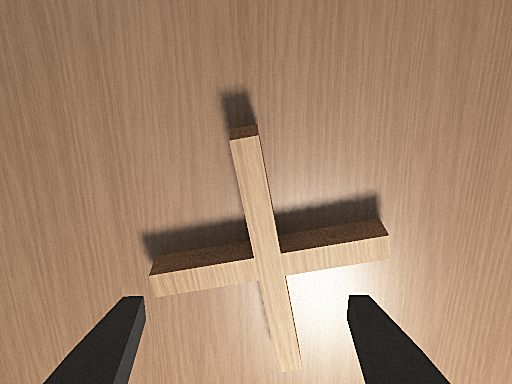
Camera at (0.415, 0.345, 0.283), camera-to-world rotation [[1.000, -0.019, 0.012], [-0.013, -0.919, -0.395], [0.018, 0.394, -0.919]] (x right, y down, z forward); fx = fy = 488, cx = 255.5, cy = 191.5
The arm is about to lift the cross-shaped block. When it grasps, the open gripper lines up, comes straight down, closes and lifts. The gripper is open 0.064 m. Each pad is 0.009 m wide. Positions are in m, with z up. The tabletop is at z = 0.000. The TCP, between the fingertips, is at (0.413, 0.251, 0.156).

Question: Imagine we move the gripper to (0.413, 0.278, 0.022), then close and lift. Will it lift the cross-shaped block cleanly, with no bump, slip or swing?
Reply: No.
